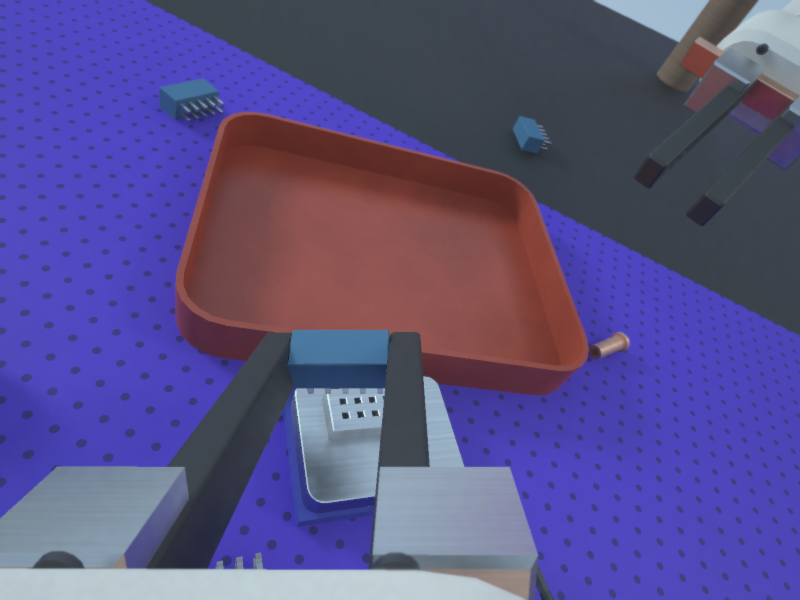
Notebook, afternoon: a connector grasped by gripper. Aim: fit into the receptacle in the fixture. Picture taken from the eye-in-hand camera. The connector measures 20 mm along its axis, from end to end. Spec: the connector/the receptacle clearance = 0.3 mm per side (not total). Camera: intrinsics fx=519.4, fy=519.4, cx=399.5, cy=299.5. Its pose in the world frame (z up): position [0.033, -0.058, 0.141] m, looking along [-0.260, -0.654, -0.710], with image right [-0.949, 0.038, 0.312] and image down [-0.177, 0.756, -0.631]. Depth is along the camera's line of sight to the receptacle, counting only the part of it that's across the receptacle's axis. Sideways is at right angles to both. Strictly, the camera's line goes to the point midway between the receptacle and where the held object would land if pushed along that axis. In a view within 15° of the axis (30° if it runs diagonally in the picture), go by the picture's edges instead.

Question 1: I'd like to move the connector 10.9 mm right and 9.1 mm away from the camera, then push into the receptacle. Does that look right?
No. Tilt the connector's upper end 16 deg right and 10 deg away from the camera, pivoting on its lower end. Turn it 14 deg counterclockwise, as seen from its upper end. Then make that move, and slide it straight in.
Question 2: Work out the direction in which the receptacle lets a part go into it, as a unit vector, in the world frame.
[0.00, 0.00, -1.00]
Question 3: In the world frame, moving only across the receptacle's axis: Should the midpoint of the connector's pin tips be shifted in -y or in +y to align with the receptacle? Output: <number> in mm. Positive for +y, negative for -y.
-4.1
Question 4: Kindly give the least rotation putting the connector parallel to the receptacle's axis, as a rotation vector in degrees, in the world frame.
[3, -19, 0]
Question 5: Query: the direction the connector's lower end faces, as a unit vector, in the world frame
[-0.33, -0.05, -0.94]
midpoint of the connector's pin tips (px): (346, 384)
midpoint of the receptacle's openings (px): (374, 405)
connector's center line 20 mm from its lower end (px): (339, 347)
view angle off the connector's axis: 30 deg
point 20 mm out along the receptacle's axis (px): (392, 374)
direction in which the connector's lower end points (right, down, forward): [0.01, 0.62, 0.79]
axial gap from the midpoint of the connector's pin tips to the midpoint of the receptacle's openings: 17.3 mm
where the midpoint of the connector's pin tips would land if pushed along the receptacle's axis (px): (333, 411)
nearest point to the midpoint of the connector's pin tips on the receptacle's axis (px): (389, 378)
